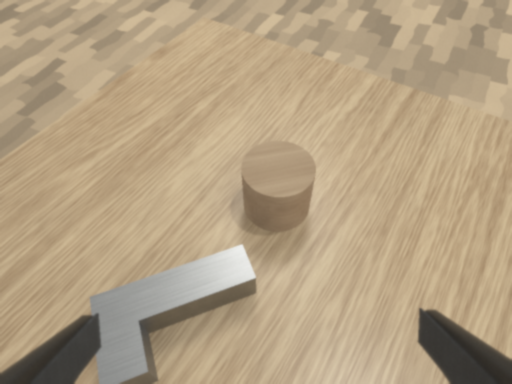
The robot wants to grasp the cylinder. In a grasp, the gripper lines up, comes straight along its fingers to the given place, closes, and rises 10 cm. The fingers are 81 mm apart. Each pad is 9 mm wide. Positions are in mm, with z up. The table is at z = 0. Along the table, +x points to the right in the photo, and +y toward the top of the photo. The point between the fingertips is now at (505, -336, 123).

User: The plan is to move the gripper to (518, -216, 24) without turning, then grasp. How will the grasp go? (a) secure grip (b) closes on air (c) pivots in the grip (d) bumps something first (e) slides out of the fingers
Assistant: a
